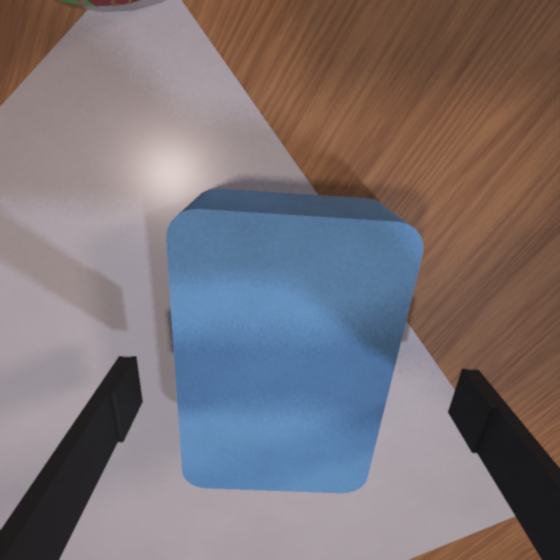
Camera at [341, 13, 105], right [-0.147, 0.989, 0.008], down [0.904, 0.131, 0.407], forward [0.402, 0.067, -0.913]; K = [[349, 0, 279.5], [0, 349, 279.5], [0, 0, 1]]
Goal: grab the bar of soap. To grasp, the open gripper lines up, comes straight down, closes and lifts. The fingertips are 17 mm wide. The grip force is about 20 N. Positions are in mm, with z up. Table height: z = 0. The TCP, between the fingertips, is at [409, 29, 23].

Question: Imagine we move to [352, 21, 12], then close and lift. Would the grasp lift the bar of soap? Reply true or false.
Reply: false
